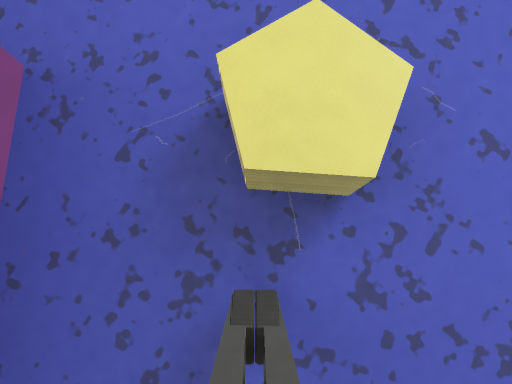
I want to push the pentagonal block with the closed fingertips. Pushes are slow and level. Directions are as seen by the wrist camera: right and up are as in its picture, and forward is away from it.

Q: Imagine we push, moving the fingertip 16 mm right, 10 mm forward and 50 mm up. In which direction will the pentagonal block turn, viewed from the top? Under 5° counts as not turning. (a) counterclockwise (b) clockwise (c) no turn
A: c

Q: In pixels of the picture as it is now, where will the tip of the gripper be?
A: (297, 164)
